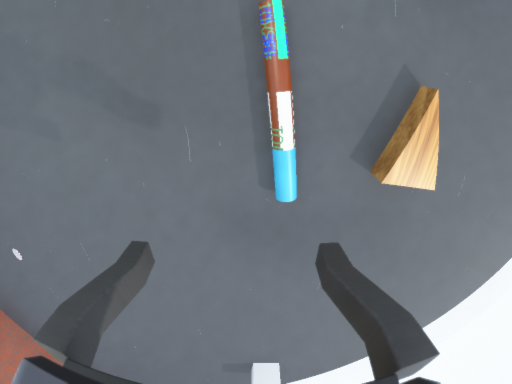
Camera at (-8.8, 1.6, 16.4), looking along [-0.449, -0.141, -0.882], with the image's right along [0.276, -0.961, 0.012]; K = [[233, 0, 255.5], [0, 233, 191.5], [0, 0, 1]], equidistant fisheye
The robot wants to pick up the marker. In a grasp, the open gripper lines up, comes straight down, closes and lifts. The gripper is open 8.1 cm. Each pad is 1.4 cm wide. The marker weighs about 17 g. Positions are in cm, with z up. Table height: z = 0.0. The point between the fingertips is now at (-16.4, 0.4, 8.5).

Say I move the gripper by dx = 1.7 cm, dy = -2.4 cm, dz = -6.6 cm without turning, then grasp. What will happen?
The fingers miss it, and close on air.

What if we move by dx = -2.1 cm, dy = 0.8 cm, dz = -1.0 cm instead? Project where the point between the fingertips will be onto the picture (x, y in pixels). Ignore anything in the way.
(210, 265)

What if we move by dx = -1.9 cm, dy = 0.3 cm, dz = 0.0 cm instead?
(218, 279)
